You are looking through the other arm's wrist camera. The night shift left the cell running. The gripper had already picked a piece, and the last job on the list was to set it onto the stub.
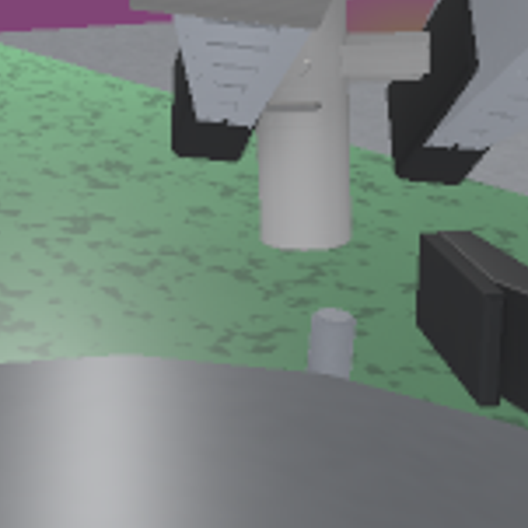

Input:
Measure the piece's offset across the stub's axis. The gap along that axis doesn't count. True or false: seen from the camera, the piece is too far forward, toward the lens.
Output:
True
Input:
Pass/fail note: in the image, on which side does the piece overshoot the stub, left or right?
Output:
Left
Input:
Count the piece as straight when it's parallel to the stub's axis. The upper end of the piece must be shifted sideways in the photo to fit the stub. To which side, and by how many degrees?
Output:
Right, 7°
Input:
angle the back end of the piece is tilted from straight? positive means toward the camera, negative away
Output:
-4°
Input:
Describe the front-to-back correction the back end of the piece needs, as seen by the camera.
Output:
Leaning toward the camera
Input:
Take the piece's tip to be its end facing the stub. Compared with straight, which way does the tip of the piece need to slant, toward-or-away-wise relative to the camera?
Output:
Away from the camera
